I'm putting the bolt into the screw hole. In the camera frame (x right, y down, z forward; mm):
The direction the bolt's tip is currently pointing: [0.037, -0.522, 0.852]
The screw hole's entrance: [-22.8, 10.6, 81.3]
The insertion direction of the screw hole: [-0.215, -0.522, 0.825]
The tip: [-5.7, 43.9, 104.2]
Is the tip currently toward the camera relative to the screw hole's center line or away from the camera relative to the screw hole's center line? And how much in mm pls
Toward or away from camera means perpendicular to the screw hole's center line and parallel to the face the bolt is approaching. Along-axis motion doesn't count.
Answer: 40.3 mm away

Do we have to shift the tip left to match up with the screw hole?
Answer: yes

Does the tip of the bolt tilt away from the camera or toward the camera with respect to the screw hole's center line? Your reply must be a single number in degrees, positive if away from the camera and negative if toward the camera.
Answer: +1

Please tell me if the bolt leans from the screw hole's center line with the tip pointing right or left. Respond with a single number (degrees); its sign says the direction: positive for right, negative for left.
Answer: +15
